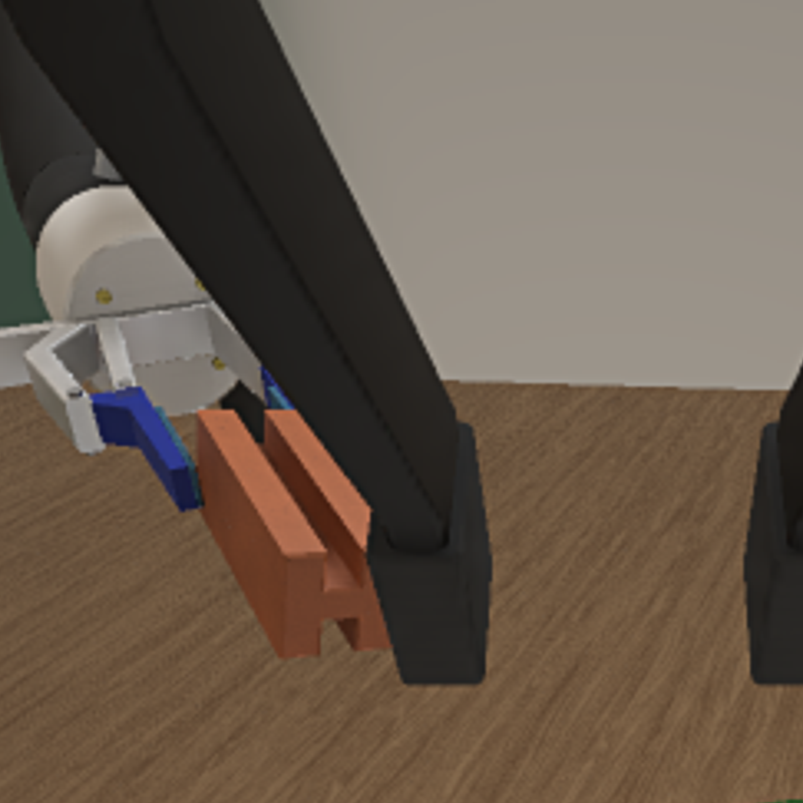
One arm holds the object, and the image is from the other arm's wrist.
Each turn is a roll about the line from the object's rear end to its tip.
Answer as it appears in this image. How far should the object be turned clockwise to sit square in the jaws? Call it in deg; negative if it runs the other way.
-11

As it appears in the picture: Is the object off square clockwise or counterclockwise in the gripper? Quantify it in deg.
11 deg clockwise

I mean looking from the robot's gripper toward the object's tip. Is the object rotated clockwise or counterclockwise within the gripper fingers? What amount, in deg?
11 deg counterclockwise

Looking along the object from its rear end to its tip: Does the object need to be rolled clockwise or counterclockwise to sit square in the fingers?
clockwise
